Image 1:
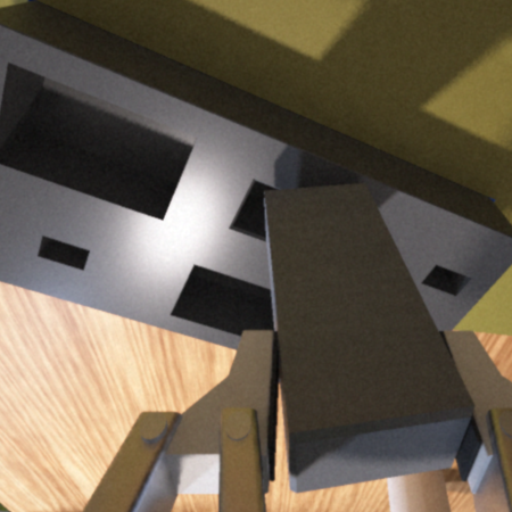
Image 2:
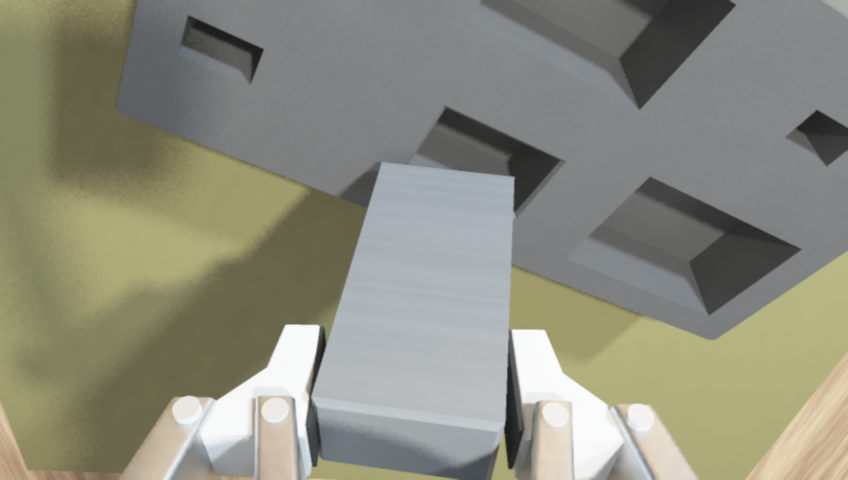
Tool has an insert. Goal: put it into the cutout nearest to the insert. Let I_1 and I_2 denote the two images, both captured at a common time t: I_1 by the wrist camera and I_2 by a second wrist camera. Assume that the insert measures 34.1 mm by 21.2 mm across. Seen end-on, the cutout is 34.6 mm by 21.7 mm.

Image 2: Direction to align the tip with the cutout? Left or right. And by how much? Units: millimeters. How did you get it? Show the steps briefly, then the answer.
Tip at (445, 198), cutout at (482, 166)
Gap along the axis ≈ 4.3 mm
Pushed straight in, it lands at (445, 188)
Its miss has a component of 38.6 px left
Scale that way ≈ 3.73 px/mm
Offset = 38.6 / 3.73 = 10.3 mm
Answer: Right, 10.3 mm
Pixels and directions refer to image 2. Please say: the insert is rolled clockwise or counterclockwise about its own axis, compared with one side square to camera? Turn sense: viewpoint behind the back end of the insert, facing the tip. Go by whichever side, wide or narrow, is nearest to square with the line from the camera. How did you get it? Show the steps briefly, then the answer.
Across its tip, its midline runs from (387, 192) to (504, 205)
Square to the camera, that would run from (387, 189) to (503, 208)
So it's rolled about 3° counterclockwise
Answer: Counterclockwise
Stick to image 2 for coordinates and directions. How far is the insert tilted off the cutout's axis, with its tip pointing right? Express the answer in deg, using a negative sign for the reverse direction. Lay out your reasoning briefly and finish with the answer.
Tip at (445, 198)
50 mm back along its center line: (421, 345)
If it were straight, that would be at (447, 355)
The difference has a component of 24.9 px left
At about 4.7 px/mm, that's 24.9 / 4.7 = 5.3 mm
Its back end leans asin(5.3 / 50) = 6° that way, so its tip points right
Answer: 6
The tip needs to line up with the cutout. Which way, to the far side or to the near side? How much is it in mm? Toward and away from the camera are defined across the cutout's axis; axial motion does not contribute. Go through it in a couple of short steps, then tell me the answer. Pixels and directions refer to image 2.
Image 2: tip at (445, 198), cutout at (482, 166)
Image 1: tip at (314, 209), cutout at (287, 221)
Let g be the gap along the axis, d the offset away from image 2's camera, and s the offset to the right in image 2
s ≈ -10.4 mm
In image 2 it looks 7.7 mm out along the axis: 0.63 g + 0.77 d + 0.04 s = 7.7
In image 1 it looks -4.0 mm out along the axis: 0.6 g - 0.79 d + 0.11 s = -4.0
Solving: g = 4.4 mm, d = 6.9 mm
Answer: Near side, 6.9 mm
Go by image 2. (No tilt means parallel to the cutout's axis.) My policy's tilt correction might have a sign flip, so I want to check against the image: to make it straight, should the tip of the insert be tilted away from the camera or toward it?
The tip should be tilted toward the camera.
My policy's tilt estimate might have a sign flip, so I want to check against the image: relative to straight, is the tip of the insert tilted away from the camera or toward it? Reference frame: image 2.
The tip is tilted away from the camera.
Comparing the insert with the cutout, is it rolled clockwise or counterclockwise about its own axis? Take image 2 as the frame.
Counterclockwise
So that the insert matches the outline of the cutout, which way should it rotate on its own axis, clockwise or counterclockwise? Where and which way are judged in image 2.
Clockwise
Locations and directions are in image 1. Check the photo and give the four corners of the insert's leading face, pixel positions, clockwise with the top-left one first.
(267, 191), (360, 184), (356, 226), (269, 234)
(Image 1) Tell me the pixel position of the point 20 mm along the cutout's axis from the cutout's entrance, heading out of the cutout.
(287, 260)
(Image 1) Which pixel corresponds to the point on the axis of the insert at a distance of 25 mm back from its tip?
(328, 263)
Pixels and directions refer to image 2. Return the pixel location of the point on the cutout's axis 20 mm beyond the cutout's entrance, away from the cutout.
(487, 218)
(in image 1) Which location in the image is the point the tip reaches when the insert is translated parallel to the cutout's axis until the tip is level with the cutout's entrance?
(313, 202)
